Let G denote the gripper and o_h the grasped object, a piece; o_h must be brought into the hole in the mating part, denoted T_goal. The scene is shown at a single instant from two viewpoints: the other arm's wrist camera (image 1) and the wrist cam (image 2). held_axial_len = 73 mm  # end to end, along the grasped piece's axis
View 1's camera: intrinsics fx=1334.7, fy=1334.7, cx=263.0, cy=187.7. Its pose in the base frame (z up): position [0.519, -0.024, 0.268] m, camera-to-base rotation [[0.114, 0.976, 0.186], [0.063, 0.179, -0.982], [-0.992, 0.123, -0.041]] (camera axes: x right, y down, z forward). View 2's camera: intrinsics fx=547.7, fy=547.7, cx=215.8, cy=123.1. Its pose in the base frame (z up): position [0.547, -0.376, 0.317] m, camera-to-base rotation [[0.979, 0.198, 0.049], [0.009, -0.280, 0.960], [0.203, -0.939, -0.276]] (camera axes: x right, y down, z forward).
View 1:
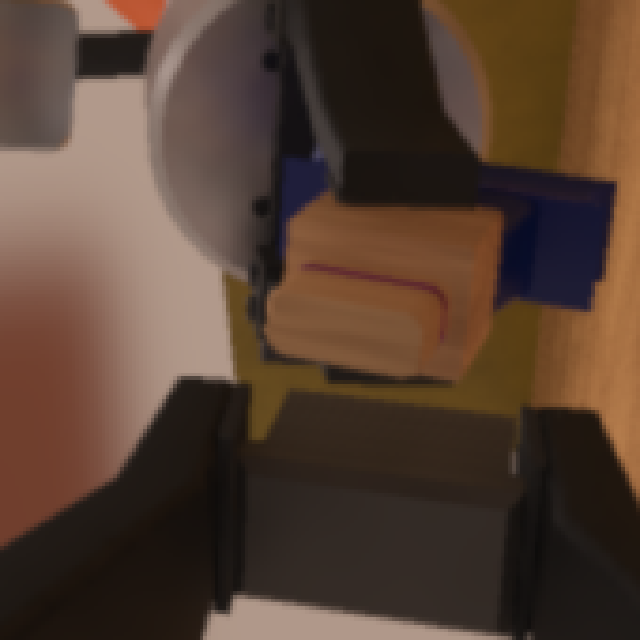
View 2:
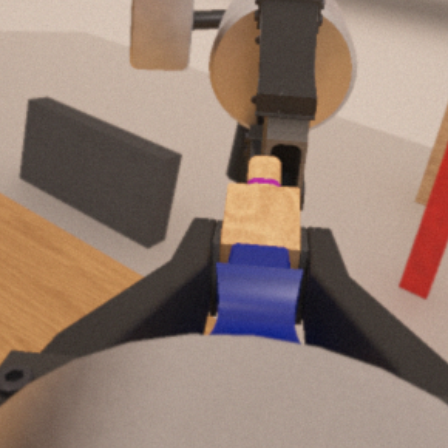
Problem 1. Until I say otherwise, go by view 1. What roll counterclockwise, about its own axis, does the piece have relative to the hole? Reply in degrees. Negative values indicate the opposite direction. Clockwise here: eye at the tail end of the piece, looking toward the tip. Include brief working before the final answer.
Across its tip, its midline runs from (267, 319) to (420, 349)
Matched to the hole, that would run from (267, 321) to (420, 347)
So it's rolled about 1° counterclockwise
Answer: +1
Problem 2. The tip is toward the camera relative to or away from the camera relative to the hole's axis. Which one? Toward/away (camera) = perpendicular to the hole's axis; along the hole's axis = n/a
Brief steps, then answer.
View 1: tip at (342, 334), hole at (397, 456)
View 2: tip at (263, 180), hole at (283, 172)
Let g be the gap along the axis, d the offset away from view 1's camera, and s the offset to the right in view 1
s ≈ -12.3 mm
In view 1 it looks 14.1 mm out along the axis: 0.45 g - 0.89 d - 0.07 s = 14.1
In view 2 it looks 3.0 mm out along the axis: 0.6 g - 0.14 d + 0.79 s = 3.0
Solving: g = 20.1 mm, d = -4.7 mm
Answer: toward
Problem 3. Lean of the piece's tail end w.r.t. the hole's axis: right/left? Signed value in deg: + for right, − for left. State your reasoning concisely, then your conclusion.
Tip at (342, 334)
50 mm back along its center line: (427, 240)
If it were straight, that would be at (388, 233)
The difference has a component of 39.4 px right
At about 5.72 px/mm, that's 39.4 / 5.72 = 6.9 mm
Its tail end leans asin(6.9 / 50) = 8° that way, so its tip points left
Answer: +8
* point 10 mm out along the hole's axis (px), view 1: (406, 423)
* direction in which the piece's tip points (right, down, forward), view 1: [-0.35, 0.23, -0.91]
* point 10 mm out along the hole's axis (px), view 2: (283, 188)
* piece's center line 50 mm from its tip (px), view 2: (255, 316)
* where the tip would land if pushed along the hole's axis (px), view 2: (266, 146)
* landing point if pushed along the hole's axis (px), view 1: (316, 391)
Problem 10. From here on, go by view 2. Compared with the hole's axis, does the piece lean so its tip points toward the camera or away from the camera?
toward
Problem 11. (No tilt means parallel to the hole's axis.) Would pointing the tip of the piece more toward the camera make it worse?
Yes
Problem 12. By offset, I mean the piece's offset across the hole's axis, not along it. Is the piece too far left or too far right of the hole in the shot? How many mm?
Left, 6.9 mm
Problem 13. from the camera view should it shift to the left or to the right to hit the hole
to the right
